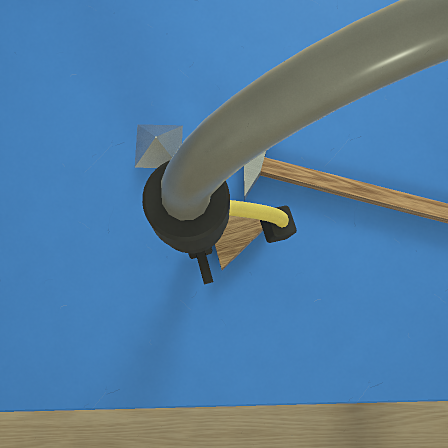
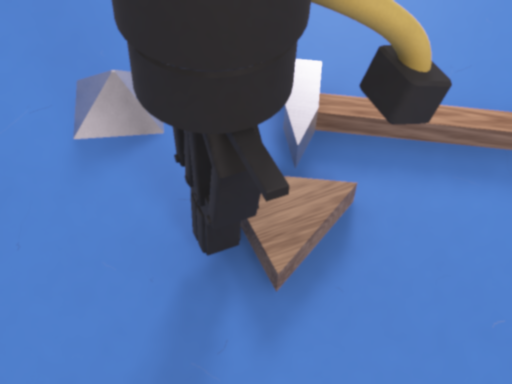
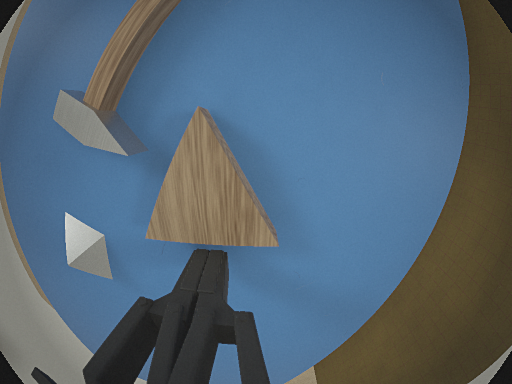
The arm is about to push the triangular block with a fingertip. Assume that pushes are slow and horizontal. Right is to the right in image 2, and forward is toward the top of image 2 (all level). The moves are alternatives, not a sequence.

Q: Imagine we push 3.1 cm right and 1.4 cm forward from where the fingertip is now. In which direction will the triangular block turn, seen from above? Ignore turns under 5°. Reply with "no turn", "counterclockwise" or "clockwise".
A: no turn

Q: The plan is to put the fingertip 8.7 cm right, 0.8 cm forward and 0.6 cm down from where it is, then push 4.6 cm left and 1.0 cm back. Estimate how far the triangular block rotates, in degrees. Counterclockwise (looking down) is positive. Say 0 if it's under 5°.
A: -23

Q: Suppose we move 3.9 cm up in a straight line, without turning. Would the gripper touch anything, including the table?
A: No

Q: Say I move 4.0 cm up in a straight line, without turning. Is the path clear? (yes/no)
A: yes

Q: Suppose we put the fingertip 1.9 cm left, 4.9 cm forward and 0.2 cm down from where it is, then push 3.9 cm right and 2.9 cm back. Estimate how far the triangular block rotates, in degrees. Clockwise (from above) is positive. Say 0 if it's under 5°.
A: 14

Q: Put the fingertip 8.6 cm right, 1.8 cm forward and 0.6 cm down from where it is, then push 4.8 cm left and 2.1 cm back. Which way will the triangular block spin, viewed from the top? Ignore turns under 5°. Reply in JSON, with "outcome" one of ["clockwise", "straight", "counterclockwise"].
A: {"outcome": "clockwise"}

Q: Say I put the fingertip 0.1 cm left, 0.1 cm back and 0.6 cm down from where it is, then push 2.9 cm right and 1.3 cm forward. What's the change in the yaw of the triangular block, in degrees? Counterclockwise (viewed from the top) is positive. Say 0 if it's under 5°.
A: 0

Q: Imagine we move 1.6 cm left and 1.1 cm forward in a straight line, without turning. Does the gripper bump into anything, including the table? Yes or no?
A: No
